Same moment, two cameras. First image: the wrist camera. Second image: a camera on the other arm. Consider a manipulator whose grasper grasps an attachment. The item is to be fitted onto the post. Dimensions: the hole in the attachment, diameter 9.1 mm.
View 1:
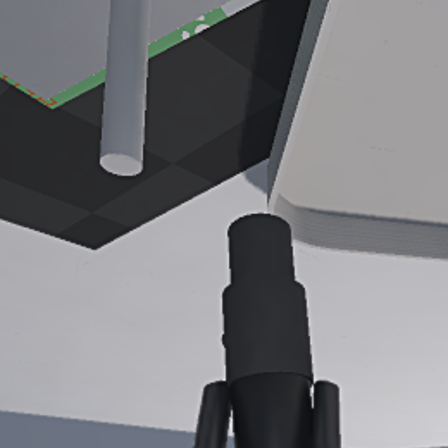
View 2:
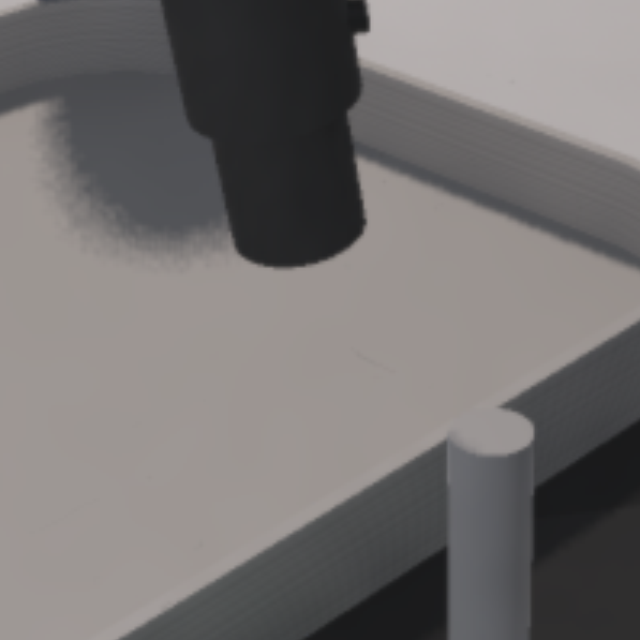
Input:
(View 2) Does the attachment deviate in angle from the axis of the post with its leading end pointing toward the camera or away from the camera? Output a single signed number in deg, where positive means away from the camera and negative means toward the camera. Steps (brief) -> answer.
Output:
If it were straight, the attachment would be seen about 62° from end-on
It's seen about 60° from end-on
Its rear end leans 62 - 60 = 2° toward the camera, so its leading end points away from the camera
=> 2
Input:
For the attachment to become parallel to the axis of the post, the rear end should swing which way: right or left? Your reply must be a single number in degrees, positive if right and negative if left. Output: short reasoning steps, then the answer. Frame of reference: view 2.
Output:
Leading end at [300, 233]
20 mm back along its center line: [267, 64]
If it were straight, that would be at [292, 58]
The difference has a component of 25.3 px left
At about 9.9 px/mm, that's 25.3 / 9.9 = 2.6 mm
Its rear end leans asin(2.6 / 20) = 7° that way, so its leading end points right
=> 7
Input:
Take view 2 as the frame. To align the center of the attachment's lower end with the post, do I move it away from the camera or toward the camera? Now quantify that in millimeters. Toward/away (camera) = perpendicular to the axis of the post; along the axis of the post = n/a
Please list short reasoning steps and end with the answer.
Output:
View 2: leading end at [300, 233], post at [491, 431]
View 1: leading end at [259, 230], post at [121, 165]
Let g be the gap along the axis, d the offset away from view 2's camera, and s the offset to the right in view 2
s ≈ -19.1 mm
In view 2 it looks 20.7 mm out along the axis: 0.83 g + 0.55 d + 0.03 s = 20.7
In view 1 it looks 30.3 mm across the axis (right is positive): 0.77 d - 0.64 s = 30.3
Solving: g = 10.1 mm, d = 23.5 mm
=> 23.5 mm toward
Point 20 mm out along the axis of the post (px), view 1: [115, 253]
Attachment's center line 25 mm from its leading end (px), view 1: [266, 332]
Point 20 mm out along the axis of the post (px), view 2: [493, 253]
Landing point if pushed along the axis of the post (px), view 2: [303, 314]
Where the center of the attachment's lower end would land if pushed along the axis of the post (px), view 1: [259, 189]
